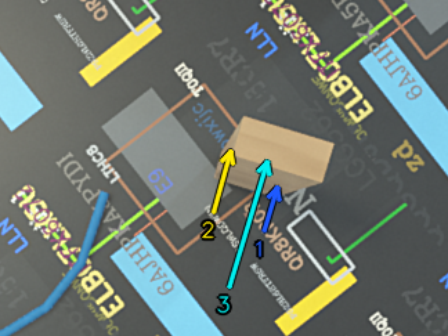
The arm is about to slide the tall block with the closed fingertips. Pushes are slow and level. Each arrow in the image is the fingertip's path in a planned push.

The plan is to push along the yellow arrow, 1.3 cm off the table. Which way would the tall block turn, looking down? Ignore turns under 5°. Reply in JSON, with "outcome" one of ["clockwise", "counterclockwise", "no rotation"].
{"outcome": "clockwise"}
